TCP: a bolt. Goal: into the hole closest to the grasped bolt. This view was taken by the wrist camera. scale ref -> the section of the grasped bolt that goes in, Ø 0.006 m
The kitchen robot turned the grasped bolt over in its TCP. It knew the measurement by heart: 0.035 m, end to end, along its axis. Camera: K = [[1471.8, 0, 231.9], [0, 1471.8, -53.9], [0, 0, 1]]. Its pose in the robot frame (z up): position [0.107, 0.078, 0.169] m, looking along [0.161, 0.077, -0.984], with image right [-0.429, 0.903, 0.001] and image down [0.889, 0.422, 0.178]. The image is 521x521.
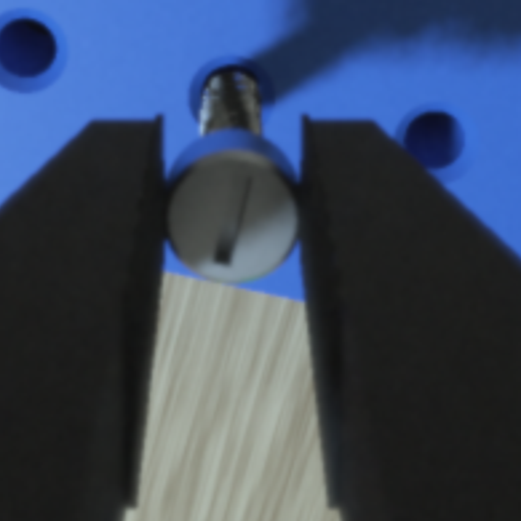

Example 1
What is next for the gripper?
It's lined up and straight, so guide it straight in.
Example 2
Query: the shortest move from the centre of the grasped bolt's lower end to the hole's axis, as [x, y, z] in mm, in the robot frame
[-0.1, 0.0, 0.0]
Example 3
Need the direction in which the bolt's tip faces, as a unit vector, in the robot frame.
[0.00, 0.00, -1.00]
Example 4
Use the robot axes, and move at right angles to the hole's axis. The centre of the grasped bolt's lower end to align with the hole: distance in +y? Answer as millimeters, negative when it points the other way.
0.0
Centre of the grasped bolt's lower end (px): x=231, y=98
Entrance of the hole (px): x=231, y=97
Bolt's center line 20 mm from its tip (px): x=232, y=160
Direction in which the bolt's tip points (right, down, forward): [0.00, -0.18, 0.98]
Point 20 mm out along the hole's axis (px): x=231, y=159
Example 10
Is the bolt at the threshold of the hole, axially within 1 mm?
Yes
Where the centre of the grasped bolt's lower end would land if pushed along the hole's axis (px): x=231, y=98
